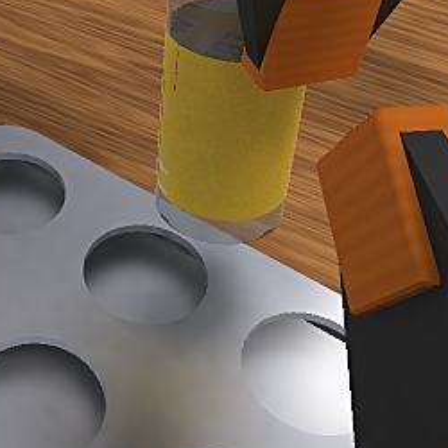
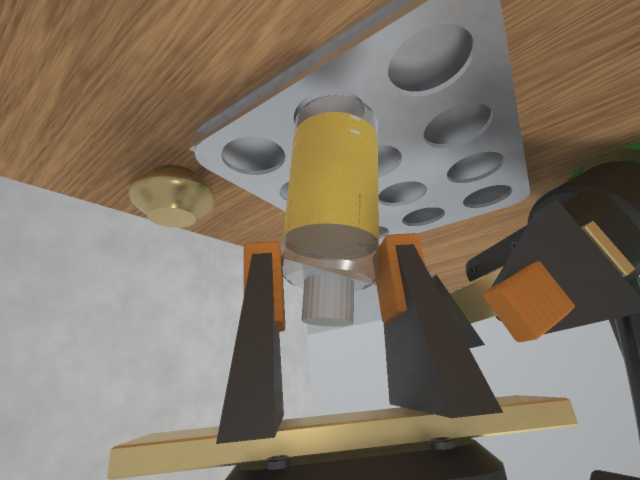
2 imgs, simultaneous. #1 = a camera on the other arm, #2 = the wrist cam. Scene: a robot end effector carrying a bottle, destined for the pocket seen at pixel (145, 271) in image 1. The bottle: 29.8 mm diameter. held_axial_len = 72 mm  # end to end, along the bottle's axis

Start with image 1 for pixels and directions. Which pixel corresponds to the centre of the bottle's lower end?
(217, 208)
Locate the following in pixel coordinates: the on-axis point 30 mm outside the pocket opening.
(157, 188)
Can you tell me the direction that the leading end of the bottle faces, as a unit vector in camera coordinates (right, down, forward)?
[0.03, 0.83, 0.56]
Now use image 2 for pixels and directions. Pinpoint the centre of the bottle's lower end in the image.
(336, 122)
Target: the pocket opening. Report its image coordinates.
(329, 117)
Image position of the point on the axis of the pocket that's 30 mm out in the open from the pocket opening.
(336, 176)
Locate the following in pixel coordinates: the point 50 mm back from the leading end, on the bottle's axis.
(330, 249)
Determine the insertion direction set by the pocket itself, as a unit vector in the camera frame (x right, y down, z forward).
[-0.09, -0.92, 0.38]
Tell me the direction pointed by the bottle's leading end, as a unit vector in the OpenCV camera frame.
[0.05, -0.92, 0.39]
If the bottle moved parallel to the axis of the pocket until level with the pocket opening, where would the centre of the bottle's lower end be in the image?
(331, 86)
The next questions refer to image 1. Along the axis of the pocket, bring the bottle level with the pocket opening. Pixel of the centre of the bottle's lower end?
(206, 256)
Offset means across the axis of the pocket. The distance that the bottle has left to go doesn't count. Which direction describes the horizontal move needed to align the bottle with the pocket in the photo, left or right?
Left
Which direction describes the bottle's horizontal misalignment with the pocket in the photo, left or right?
Right
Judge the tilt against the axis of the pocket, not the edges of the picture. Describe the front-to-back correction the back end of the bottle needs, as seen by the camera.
Leaning toward the camera
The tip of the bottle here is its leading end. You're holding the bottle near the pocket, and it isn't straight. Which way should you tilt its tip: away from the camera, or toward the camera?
away
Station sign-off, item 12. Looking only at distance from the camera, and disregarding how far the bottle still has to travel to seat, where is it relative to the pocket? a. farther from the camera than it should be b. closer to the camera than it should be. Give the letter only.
a
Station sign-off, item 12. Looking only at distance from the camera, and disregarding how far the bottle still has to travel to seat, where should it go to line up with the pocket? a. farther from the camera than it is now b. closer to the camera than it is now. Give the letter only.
b
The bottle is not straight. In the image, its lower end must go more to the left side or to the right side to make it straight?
left
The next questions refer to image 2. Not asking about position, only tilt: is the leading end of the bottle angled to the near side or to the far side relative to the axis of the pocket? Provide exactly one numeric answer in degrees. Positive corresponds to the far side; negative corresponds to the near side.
2
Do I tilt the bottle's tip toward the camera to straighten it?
Yes.
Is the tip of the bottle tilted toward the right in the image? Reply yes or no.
yes
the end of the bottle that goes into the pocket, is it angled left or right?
right
